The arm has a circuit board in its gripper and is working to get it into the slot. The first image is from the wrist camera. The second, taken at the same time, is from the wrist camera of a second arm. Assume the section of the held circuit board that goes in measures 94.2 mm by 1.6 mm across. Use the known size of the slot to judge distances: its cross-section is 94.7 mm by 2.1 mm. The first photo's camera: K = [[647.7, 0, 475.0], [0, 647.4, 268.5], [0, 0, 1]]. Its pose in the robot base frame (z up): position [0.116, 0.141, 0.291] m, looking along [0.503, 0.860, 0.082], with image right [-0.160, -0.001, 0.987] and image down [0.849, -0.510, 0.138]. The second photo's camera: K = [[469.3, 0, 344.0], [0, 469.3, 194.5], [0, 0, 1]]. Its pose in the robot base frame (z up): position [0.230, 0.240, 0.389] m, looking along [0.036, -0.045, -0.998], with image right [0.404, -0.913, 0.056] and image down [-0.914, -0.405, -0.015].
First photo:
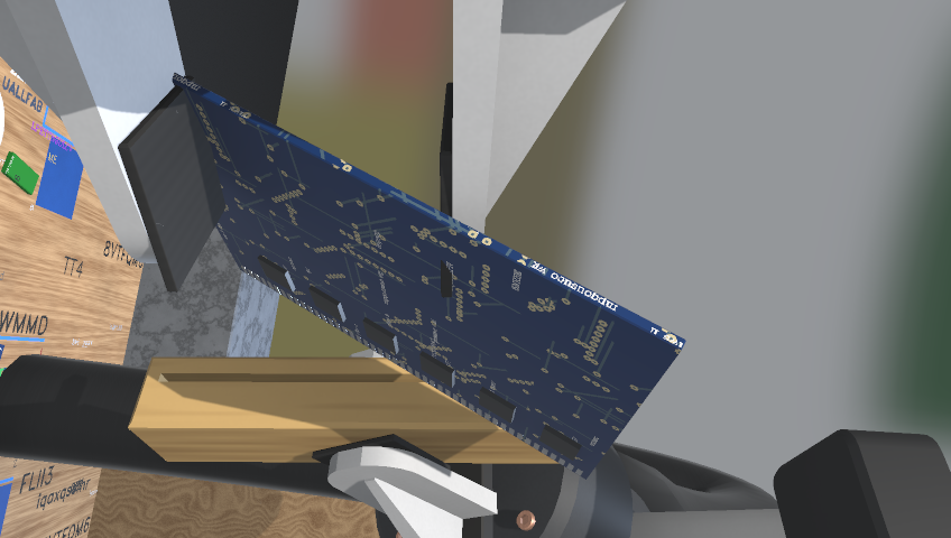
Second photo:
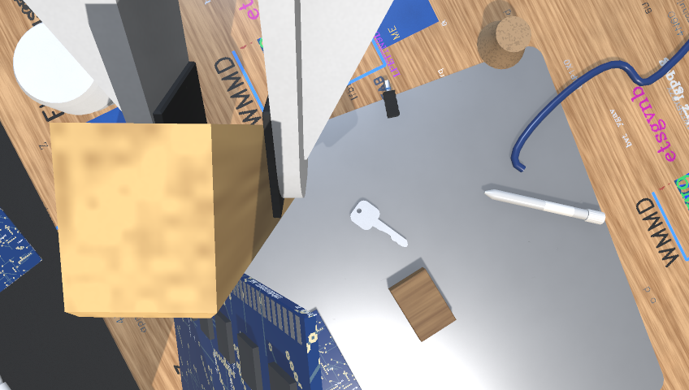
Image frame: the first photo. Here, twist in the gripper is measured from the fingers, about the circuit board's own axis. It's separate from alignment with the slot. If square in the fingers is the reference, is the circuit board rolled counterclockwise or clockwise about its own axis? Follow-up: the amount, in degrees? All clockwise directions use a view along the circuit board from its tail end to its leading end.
Clockwise, 31°
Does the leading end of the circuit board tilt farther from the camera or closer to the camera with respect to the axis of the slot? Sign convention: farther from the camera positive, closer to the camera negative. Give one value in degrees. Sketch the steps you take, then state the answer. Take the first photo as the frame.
Leading end at x=401, y=363
50 mm back along its center line: x=377, y=243
If it were straight, that would be at x=368, y=221
The difference has a component of 23.0 px closer to the camera
At about 4.76 px/mm, that's 23.0 / 4.76 = 4.8 mm
Its tail end leans asin(4.8 / 50) = 6° that way, so its leading end points farther from the camera
Final answer: 6
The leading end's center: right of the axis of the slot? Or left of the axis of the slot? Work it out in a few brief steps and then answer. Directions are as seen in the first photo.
Leading end at x=401, y=363, slot at x=363, y=378
Gap along the axis ≈ 3.8 mm
Pushed straight in, it lands at x=403, y=371
Its miss has a component of 39.5 px right
Scale that way ≈ 4.42 px/mm
Offset = 39.5 / 4.42 = 8.9 mm
Final answer: Right
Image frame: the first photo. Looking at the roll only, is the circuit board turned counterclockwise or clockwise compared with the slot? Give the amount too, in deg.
Clockwise, 31°
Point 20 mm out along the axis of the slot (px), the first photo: x=348, y=334
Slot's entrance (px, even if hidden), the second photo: x=225, y=226
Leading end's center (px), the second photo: x=207, y=253
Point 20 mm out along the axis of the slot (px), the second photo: x=228, y=311
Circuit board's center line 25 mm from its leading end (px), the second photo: x=220, y=368
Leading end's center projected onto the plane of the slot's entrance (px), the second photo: x=207, y=236
